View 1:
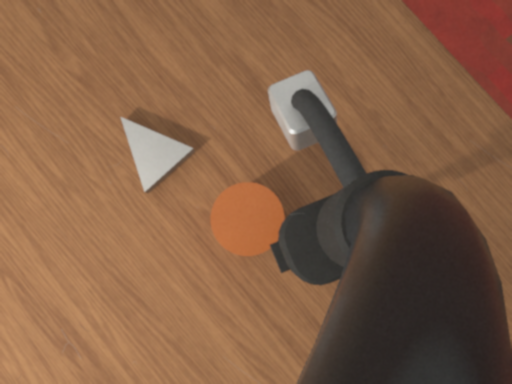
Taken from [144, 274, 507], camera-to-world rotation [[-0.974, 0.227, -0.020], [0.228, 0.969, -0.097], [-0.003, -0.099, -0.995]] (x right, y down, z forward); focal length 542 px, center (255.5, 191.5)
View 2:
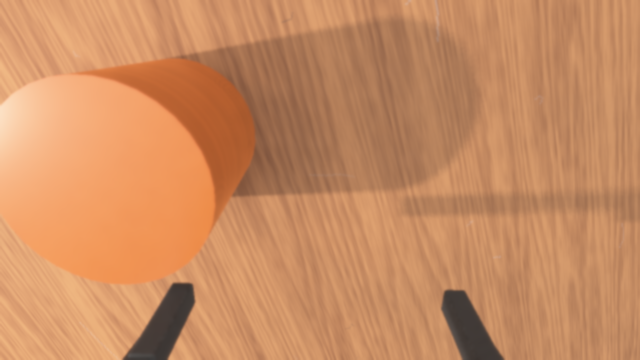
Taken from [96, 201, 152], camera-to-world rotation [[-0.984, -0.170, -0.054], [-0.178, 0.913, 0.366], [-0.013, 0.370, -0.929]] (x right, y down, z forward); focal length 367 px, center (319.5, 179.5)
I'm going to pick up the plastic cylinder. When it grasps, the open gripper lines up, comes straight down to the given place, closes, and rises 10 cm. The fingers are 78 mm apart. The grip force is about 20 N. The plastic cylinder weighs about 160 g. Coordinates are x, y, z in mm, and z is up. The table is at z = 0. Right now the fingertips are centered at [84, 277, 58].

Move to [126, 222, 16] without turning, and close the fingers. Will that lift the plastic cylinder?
No

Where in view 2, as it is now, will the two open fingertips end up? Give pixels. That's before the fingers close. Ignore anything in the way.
[124, 77] and [341, 83]
